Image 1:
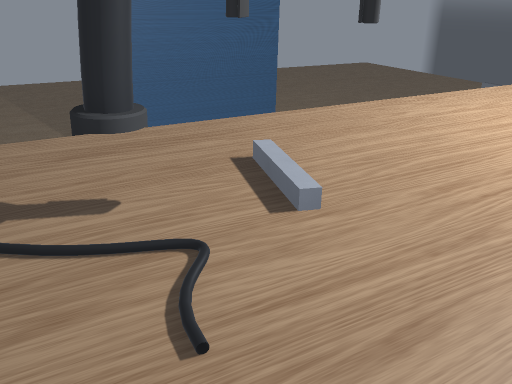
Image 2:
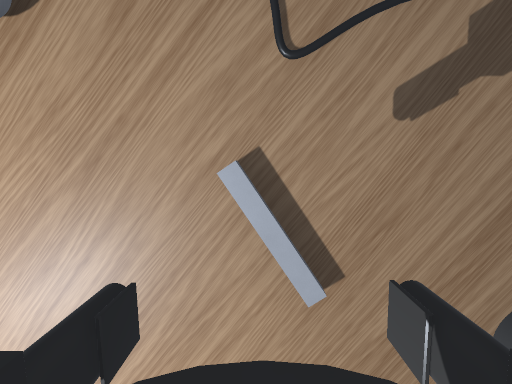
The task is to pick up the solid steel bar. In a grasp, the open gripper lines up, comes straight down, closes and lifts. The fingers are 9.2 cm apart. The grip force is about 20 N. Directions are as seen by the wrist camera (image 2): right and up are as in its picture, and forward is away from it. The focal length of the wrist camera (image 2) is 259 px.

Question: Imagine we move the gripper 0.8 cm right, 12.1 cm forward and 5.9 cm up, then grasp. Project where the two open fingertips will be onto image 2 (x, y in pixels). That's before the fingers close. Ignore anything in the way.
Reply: (213, 173) and (323, 172)

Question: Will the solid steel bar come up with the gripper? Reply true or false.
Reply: true
